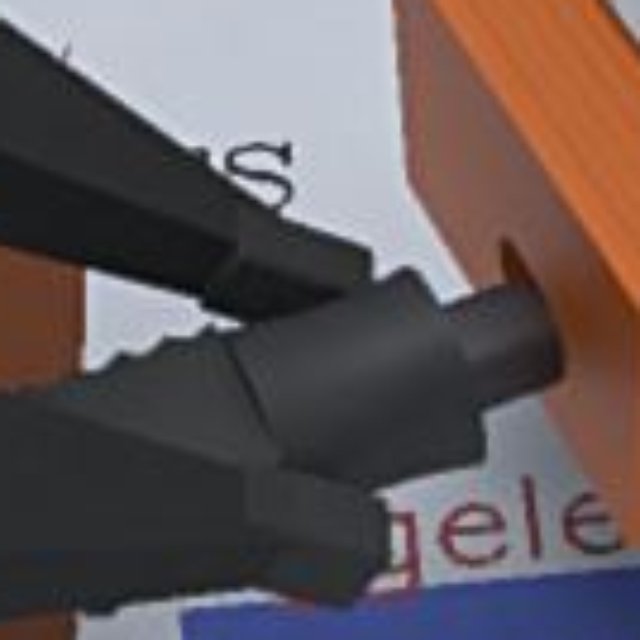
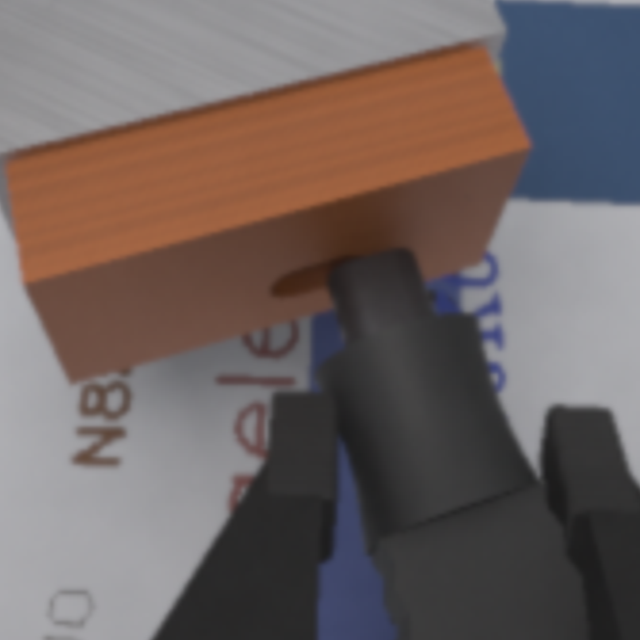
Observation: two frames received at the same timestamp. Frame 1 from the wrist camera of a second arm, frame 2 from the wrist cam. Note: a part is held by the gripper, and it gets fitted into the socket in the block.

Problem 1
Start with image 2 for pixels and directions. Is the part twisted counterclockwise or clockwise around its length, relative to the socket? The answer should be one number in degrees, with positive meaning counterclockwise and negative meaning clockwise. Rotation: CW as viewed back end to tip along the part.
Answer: 0

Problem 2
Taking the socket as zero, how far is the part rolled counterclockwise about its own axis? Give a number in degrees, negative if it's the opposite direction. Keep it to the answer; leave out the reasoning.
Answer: 0

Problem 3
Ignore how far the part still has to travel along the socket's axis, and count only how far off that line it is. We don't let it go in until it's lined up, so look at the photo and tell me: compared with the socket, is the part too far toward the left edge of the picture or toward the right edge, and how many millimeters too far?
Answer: Toward the right edge, 7.6 mm

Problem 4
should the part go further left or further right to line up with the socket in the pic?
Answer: further left

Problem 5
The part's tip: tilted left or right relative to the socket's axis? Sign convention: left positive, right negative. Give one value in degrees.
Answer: 0
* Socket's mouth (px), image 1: (525, 294)
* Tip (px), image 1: (542, 329)
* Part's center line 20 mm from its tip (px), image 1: (384, 386)
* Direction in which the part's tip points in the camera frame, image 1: [0.90, -0.34, 0.26]
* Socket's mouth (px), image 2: (318, 276)
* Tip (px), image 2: (369, 266)
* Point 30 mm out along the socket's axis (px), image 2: (383, 486)
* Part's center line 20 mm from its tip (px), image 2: (414, 401)
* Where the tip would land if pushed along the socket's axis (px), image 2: (366, 258)
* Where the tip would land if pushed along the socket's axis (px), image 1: (552, 325)

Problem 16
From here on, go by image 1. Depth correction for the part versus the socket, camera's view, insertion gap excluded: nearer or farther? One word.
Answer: farther
